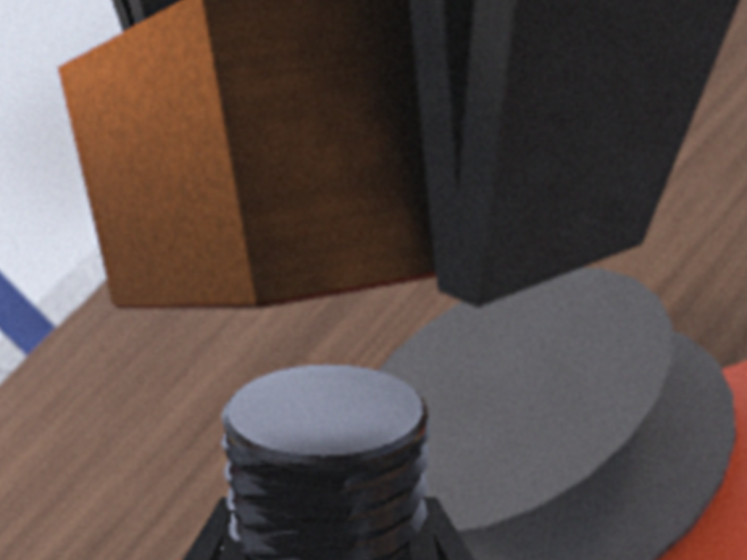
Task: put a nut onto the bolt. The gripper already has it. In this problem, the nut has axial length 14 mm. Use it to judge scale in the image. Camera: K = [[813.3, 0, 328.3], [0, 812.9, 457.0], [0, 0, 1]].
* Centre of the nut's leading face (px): [347, 268]
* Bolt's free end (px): [325, 405]
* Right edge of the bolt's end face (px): [422, 404]
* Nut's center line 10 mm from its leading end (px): [323, 99]
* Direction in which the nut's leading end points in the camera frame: [0.15, 0.94, 0.31]
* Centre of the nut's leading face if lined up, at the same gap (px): [321, 252]
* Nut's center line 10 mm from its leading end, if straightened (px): [346, 98]
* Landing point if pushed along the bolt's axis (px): [348, 427]
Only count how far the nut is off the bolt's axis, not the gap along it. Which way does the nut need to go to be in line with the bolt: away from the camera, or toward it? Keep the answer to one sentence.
It needs to go away from the camera.
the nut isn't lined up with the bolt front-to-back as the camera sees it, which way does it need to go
back, away from the camera
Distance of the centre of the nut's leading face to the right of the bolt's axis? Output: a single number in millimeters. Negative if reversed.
1.7
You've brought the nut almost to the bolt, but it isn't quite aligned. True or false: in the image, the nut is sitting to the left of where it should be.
False
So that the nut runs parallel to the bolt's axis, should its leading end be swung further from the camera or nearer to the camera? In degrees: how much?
12.9 degrees further
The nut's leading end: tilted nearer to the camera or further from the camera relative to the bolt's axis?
Nearer
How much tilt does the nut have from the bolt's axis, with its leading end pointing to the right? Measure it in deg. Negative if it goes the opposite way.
7.6
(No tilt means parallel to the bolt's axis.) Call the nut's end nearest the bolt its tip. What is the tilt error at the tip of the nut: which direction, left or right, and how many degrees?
Right, 7.6°
